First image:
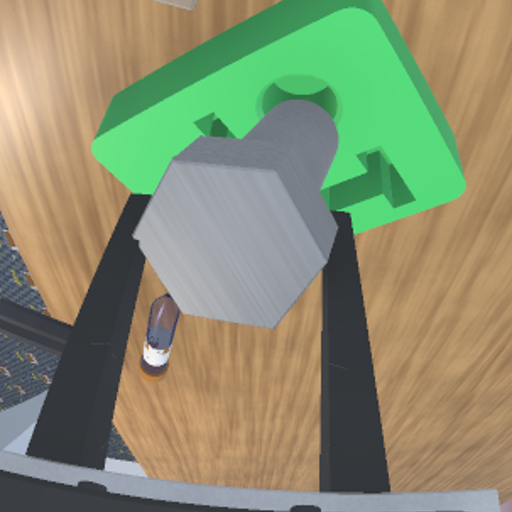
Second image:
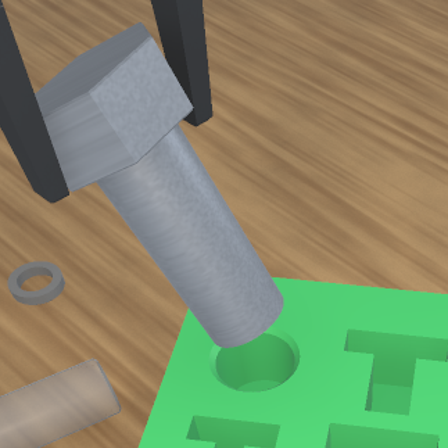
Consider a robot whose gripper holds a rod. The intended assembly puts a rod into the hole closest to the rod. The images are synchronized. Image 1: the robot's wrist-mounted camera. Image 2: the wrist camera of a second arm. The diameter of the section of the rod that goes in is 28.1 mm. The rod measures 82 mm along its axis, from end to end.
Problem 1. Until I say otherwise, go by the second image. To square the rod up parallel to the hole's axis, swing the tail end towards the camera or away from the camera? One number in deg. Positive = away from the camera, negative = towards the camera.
-12

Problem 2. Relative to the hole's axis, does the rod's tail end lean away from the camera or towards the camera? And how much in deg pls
12° away

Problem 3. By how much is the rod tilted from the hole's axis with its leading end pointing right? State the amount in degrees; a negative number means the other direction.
23

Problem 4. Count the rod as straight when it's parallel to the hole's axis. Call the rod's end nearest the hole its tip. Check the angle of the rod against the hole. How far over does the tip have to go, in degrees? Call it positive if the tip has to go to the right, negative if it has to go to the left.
-23°

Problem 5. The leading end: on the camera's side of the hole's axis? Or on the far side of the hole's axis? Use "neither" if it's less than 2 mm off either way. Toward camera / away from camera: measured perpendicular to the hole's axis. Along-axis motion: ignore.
neither

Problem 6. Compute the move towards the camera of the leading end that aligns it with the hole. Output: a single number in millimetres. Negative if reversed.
1.1
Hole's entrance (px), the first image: (299, 109)
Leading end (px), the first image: (298, 138)
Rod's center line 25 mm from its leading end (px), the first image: (282, 162)
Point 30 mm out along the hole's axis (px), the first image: (296, 165)
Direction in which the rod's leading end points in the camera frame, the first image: [0.17, -0.37, 0.91]
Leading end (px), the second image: (247, 318)
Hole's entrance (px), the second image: (254, 357)
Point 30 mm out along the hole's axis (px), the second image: (244, 291)
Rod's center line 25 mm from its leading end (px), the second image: (206, 256)
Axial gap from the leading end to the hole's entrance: 17.5 mm
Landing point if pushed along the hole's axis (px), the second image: (253, 355)
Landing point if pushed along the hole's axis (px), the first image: (300, 107)

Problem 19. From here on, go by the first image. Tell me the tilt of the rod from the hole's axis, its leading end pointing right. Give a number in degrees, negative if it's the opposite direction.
11

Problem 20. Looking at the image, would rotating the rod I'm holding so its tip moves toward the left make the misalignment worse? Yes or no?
No
